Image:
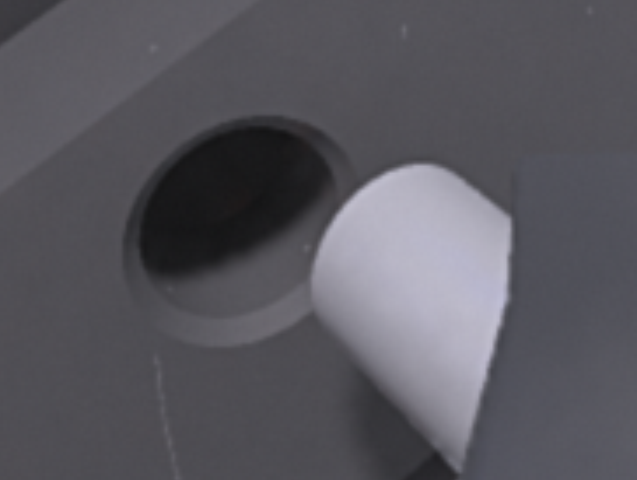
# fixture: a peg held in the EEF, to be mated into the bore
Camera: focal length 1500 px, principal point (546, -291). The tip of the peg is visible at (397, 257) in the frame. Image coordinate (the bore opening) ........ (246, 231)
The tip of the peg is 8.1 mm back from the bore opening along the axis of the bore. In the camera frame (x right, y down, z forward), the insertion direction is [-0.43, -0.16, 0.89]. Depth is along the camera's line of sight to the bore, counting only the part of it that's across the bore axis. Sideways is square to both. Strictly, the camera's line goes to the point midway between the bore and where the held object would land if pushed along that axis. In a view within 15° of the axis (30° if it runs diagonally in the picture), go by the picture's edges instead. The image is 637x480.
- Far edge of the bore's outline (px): (293, 304)
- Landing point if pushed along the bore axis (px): (363, 210)

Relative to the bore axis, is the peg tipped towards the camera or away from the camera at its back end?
Away

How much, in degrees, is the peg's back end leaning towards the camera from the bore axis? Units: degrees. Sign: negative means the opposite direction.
-7.7

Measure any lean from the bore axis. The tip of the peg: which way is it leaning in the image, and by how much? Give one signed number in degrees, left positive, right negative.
8.8°

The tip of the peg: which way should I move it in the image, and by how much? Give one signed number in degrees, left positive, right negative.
-8.8°
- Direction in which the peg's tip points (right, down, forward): [-0.60, -0.19, 0.78]
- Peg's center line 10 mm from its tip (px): (469, 321)
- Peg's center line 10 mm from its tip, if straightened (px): (444, 323)
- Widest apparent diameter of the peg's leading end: 204 px
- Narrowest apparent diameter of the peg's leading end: 140 px

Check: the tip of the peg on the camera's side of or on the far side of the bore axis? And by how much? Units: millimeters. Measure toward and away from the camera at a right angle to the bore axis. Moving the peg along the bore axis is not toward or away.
5 mm to the far side
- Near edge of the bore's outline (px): (197, 155)
